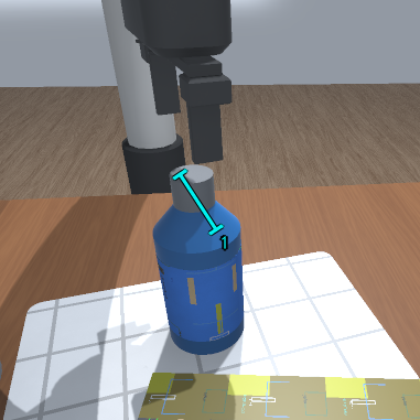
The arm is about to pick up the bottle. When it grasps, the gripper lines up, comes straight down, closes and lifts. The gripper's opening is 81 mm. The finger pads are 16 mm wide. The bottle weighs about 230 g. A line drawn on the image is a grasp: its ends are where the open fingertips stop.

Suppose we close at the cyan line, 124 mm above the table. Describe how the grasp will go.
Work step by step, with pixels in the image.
Open fingertips: (179, 174) and (216, 229)
Way in: clear.
The fingers overlap it by 15 mm from their tips.
Width at the pads: 28 mm
Once gripped, the pads press on it head-on.
Weight: about 230 g
Center of mass: (201, 272), 1 mm horizontally from the middle of where it's gripped
The pads can hold that.
Answer: It's held firmly, and lifts cleanly.
